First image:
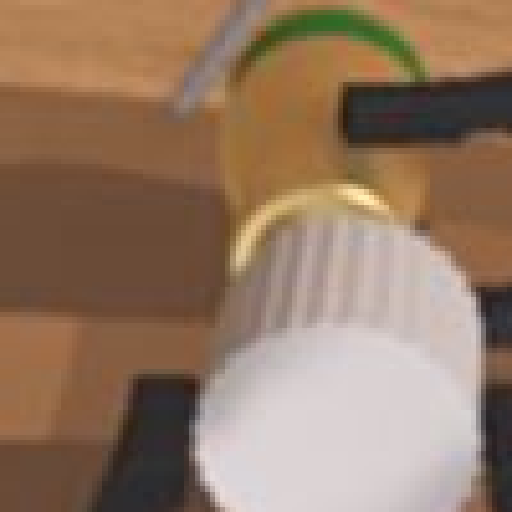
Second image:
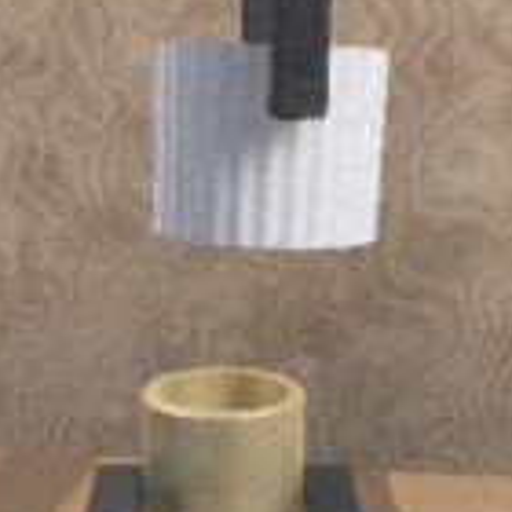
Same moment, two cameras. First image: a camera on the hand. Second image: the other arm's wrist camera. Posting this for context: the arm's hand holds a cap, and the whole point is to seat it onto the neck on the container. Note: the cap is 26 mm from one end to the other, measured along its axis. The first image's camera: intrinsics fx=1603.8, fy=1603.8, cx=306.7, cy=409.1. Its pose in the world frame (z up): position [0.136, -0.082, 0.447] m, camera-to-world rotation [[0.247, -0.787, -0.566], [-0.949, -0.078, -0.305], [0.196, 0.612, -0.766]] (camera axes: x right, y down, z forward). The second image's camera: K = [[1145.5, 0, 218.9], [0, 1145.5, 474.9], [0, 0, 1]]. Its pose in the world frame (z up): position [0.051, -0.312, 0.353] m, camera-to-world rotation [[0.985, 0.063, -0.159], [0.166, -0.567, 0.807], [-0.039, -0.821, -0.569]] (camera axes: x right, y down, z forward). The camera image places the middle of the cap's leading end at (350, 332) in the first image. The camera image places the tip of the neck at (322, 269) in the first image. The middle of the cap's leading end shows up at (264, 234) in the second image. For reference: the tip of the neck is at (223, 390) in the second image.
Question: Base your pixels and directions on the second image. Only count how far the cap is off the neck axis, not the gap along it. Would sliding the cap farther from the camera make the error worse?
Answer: No

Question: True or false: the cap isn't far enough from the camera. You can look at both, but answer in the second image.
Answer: True

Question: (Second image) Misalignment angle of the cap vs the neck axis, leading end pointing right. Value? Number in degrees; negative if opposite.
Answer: -2

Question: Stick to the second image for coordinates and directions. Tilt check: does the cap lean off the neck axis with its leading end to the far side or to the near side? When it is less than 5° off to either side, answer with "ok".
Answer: ok

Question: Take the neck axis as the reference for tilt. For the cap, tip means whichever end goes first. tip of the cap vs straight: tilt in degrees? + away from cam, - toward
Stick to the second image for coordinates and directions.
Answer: -3°

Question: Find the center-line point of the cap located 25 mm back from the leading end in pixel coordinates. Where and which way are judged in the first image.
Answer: (337, 441)

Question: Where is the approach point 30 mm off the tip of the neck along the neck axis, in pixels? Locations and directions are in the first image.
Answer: (317, 387)

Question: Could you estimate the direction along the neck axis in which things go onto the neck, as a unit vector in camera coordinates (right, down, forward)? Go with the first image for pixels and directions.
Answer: [0.03, -0.58, 0.82]

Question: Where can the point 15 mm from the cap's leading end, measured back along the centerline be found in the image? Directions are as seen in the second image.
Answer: (268, 130)

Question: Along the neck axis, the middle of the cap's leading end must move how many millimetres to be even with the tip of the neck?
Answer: 26 mm

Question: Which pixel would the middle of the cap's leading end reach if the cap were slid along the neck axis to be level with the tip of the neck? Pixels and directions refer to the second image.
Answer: (261, 396)

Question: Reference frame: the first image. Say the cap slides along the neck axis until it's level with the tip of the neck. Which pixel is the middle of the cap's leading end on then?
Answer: (351, 234)
